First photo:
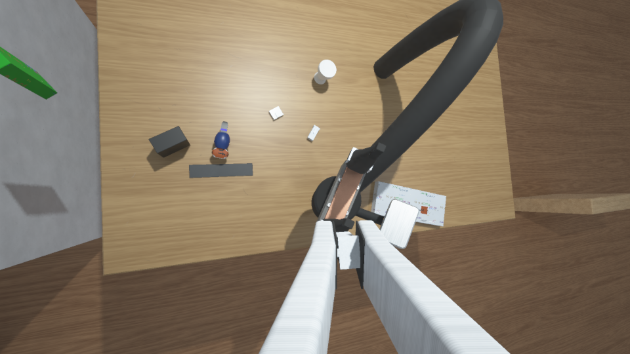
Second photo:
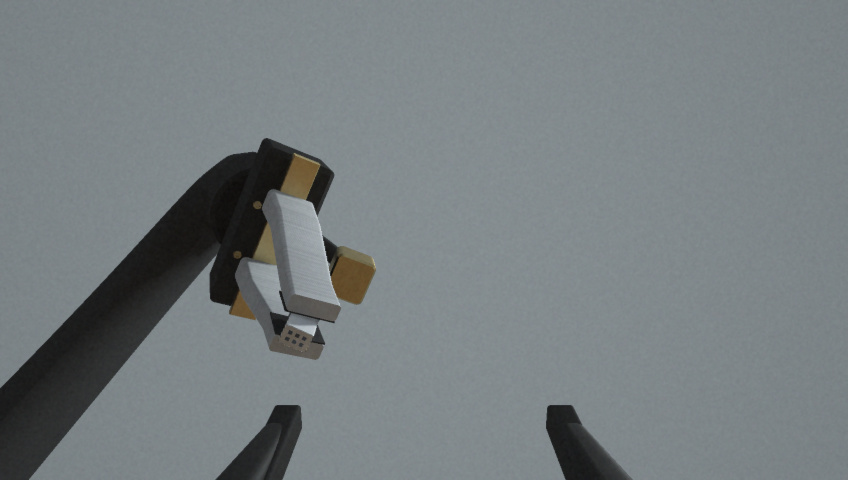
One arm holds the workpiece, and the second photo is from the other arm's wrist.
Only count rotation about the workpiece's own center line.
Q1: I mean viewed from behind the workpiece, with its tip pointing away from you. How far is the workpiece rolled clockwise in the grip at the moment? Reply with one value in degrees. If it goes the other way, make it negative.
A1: -3
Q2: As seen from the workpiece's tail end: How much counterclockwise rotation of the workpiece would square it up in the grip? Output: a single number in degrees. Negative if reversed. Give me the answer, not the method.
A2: -3
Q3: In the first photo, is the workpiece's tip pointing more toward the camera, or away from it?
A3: away
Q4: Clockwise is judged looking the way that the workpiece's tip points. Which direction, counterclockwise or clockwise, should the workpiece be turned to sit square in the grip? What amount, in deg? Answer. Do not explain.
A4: clockwise, 3 deg
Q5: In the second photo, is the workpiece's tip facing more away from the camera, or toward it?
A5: toward
